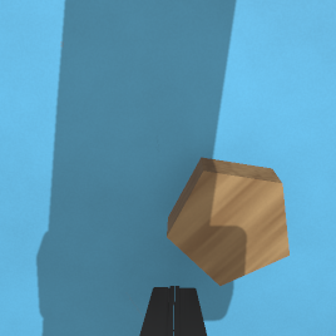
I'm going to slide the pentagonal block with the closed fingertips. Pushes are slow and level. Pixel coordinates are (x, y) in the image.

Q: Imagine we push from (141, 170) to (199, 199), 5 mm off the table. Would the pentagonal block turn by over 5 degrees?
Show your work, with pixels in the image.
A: In the image, it goes mostly right.
The center of mass is at (229, 217).
The push's line passes through the center of mass.
Pushing right, through the center of mass, slides it with almost no turn.
Answer: No
